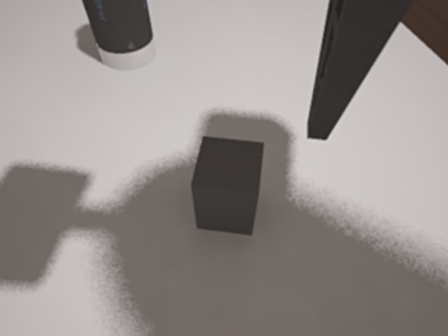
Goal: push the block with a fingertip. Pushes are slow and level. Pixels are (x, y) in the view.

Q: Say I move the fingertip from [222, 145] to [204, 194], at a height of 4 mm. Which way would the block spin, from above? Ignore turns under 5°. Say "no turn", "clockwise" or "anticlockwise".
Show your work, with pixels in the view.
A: In the view, it goes mostly down.
The center of mass is at [228, 188]. Projected to the push's height, it's at [228, 205].
The push's line passes left of the center of mass.
Pushing down, left of the center of mass, turns it counterclockwise.
Answer: anticlockwise
